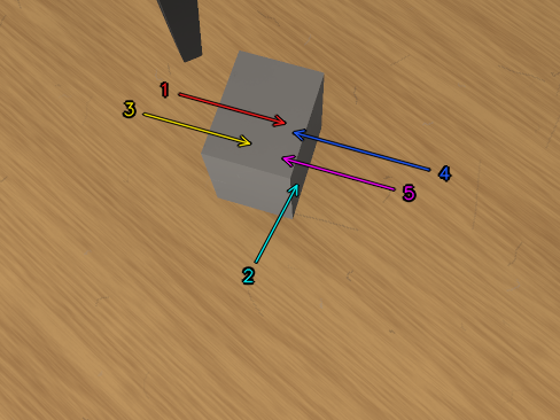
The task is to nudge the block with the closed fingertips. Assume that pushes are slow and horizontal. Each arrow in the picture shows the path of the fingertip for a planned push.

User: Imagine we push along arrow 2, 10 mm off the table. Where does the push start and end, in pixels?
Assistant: From [256, 262] to [296, 185]

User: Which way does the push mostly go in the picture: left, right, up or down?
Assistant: up

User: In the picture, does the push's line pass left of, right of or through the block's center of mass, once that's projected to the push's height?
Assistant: Right of it

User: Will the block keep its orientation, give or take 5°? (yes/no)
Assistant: no
